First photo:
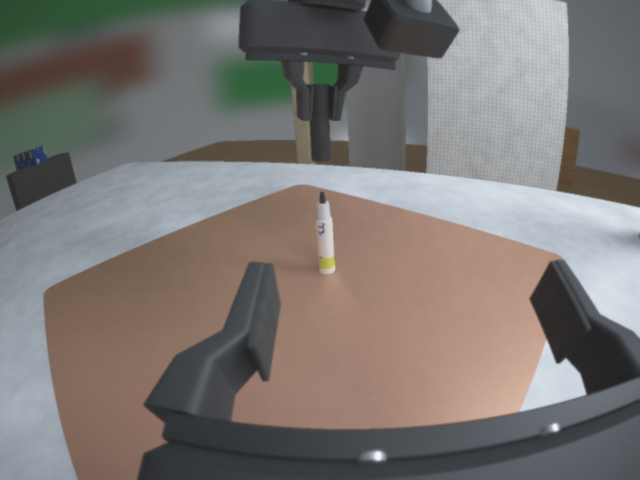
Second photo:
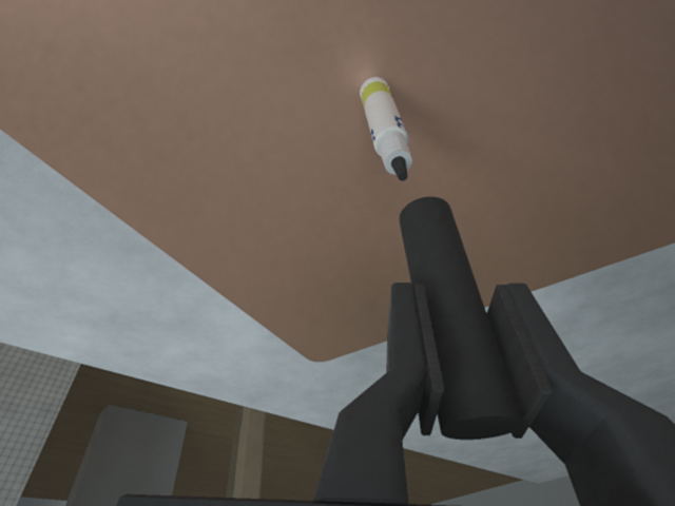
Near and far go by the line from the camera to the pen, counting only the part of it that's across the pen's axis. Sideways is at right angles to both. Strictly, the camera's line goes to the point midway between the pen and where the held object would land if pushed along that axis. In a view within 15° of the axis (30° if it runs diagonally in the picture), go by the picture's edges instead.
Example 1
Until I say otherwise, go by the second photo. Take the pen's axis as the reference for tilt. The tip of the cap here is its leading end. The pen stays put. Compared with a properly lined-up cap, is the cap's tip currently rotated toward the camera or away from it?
The tip is rotated 2° toward the camera.
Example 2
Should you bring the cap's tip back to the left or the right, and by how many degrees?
The left, 3°
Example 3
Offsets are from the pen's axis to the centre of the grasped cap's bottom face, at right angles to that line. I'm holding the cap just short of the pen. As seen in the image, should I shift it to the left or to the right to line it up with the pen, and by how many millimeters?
To the left, 2 mm
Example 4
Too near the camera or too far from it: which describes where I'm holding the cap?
Too near the camera.
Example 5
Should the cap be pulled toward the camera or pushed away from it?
pushed
